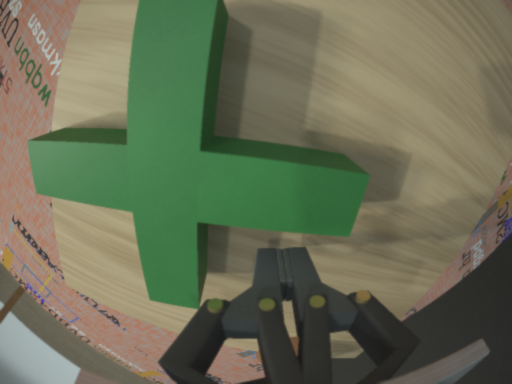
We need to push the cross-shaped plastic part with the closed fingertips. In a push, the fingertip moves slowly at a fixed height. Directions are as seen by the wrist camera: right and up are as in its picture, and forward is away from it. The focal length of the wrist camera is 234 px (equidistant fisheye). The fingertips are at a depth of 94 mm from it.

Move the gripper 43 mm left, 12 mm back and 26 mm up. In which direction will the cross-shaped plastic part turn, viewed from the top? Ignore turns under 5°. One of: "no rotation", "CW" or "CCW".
CW
